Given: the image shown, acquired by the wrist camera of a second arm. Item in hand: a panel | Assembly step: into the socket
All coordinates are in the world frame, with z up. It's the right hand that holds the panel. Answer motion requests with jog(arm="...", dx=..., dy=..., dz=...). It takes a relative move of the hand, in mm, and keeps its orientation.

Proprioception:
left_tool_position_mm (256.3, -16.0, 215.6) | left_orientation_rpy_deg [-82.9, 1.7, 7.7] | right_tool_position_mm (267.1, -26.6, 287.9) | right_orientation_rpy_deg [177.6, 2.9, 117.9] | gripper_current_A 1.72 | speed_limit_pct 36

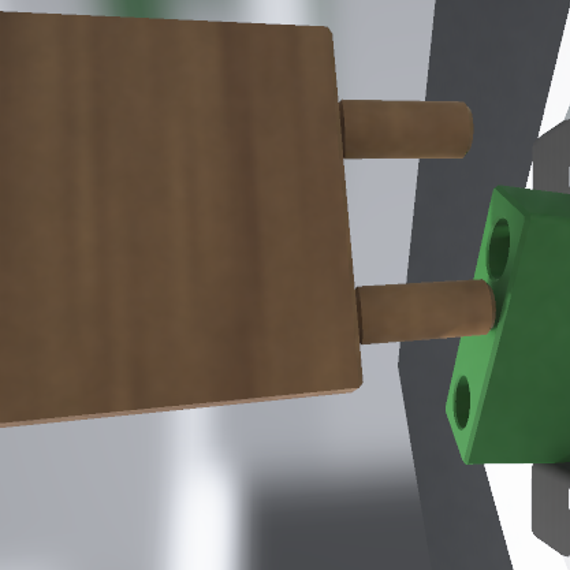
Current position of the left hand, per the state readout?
(256.3, -16.0, 215.6)
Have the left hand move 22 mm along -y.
jog(arm="left", dx=0.0, dy=-22.0, dz=0.0)
